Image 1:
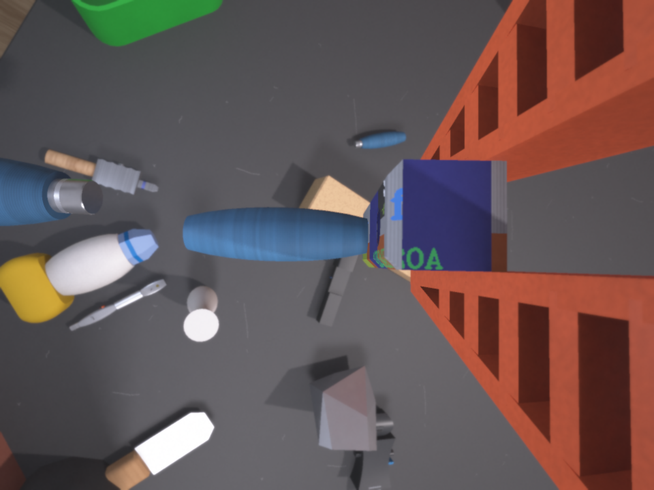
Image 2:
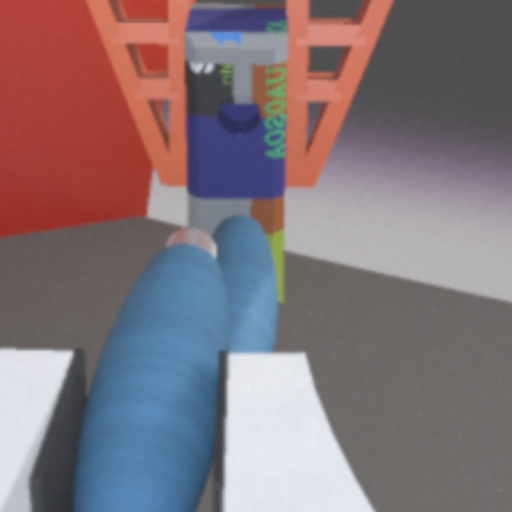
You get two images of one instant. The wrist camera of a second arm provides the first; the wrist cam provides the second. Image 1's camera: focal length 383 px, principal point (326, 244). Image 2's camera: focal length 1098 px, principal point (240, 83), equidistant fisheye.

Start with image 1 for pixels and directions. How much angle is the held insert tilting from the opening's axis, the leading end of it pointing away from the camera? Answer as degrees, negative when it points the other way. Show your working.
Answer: If it were straight, the held insert would be seen about 122° from end-on
It's seen about 124° from end-on
Its tail end leans 124 - 122 = 2° farther from the camera, so its leading end points closer to the camera
=> -2
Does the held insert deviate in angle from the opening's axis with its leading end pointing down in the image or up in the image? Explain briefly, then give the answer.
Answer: Leading end at (92, 197)
10 mm back along its center line: (32, 193)
If it were straight, that would be at (31, 196)
The difference has a component of 2.5 px up in the image
At about 6.22 px/mm, that's 2.5 / 6.22 = 0.4 mm
Its tail end leans asin(0.4 / 10) = 2° that way, so its leading end points down in the image
=> down
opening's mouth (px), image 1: (377, 227)
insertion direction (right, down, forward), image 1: [1.00, 0.02, -0.01]
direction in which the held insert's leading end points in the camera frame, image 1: [1.00, 0.06, -0.04]
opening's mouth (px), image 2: (239, 115)
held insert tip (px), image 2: (191, 249)
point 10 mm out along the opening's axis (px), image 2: (236, 143)
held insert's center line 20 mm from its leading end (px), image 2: (166, 357)
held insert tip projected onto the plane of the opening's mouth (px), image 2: (214, 92)
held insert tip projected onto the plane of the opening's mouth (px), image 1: (380, 202)
